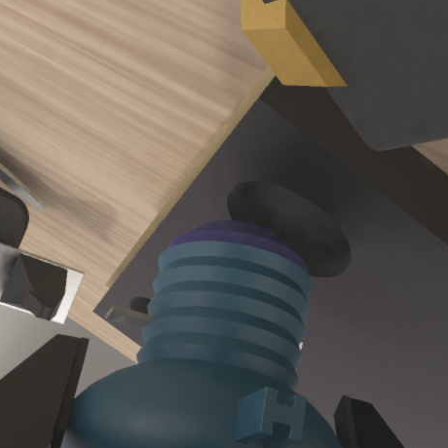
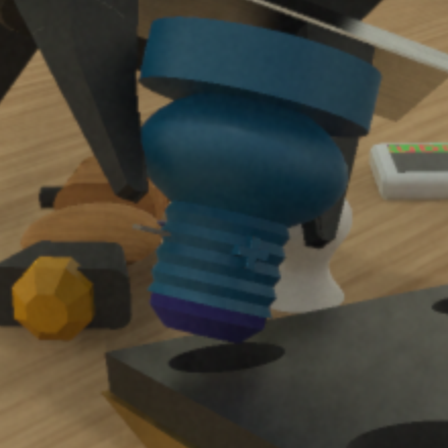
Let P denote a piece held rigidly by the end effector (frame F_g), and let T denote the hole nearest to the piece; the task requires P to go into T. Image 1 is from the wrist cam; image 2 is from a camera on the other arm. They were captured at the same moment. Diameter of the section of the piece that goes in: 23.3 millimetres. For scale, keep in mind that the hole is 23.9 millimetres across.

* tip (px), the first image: (240, 242)
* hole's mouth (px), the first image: (287, 231)
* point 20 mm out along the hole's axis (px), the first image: (227, 324)
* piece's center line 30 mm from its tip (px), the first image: (208, 420)
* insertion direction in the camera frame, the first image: [0.49, -0.72, 0.49]
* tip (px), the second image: (202, 334)
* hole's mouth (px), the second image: (226, 357)
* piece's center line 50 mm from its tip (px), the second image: (258, 86)
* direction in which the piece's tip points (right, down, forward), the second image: [-0.22, 0.97, 0.03]
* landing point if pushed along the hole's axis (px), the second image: (205, 363)
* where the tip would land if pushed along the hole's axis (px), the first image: (258, 216)

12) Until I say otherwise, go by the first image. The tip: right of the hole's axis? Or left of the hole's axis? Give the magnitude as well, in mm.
left, 6 mm

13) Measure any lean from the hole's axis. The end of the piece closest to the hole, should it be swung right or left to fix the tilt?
It should be swung right.

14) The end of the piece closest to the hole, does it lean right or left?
It leans left.

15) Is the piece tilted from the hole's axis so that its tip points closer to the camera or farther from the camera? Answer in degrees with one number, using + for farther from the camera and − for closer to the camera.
-1.0

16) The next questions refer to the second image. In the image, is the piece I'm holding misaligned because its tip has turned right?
No
